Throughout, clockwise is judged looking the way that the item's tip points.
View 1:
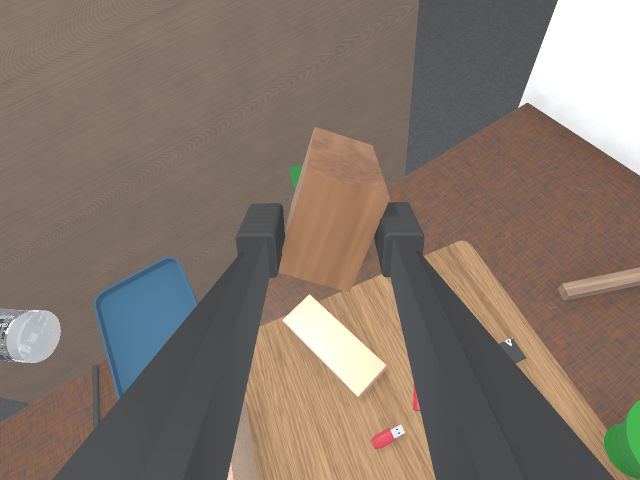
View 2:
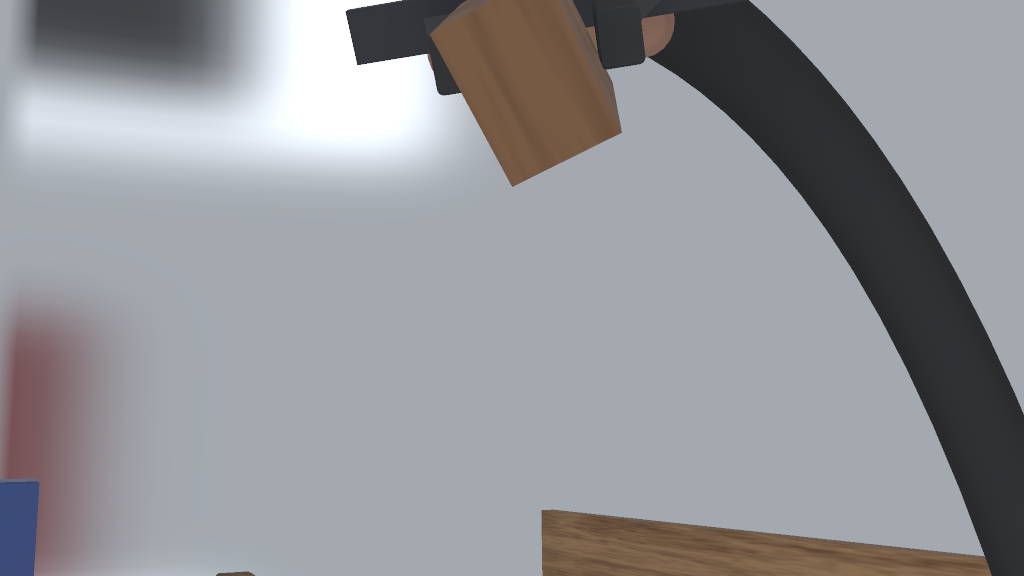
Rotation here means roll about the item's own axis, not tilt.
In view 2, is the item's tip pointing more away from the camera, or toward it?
toward
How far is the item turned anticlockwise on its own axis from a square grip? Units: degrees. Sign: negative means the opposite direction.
-18
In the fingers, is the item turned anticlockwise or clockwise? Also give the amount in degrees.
18 degrees clockwise
